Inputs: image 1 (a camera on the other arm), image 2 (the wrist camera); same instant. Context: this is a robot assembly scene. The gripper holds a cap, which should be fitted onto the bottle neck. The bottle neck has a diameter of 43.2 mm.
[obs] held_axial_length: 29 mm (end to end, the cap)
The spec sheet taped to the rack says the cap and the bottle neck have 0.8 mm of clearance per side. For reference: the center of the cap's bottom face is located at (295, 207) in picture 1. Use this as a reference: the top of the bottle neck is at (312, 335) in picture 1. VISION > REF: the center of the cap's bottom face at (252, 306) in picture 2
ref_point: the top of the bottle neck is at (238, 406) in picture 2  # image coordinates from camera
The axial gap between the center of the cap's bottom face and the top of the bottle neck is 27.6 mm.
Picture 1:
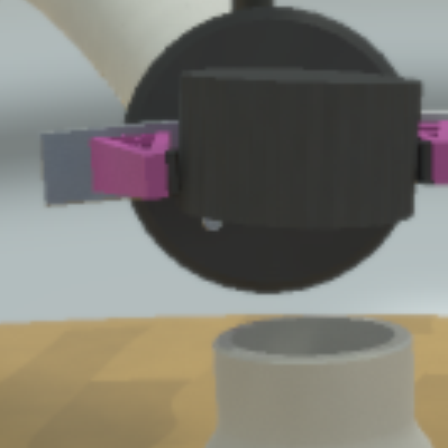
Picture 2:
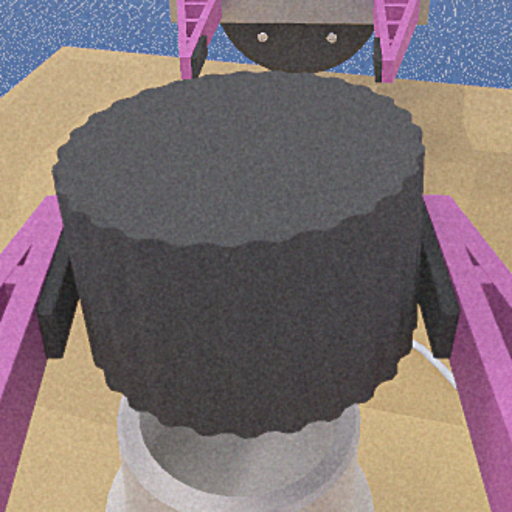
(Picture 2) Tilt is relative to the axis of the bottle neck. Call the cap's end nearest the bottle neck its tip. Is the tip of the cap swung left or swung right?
It's swung right.

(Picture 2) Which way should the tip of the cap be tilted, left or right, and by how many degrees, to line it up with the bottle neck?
Left, 4 degrees

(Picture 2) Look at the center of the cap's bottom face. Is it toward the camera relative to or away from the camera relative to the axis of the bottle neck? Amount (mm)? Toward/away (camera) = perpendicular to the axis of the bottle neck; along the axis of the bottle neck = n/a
Toward, 5 mm

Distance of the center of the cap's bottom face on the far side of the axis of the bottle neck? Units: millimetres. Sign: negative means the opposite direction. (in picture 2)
-5
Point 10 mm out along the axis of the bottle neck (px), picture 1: (311, 290)
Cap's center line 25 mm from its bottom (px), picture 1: (300, 93)
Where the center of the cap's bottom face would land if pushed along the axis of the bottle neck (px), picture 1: (300, 330)
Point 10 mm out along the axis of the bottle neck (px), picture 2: (238, 365)
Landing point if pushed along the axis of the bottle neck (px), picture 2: (251, 428)

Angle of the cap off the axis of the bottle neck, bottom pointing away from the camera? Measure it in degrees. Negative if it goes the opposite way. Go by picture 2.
-2

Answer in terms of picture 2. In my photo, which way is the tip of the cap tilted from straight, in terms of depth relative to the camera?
Toward the camera

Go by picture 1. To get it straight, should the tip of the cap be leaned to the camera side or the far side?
Lean it 2° to the camera side.

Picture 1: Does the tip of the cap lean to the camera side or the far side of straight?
It leans to the far side, by 2°.
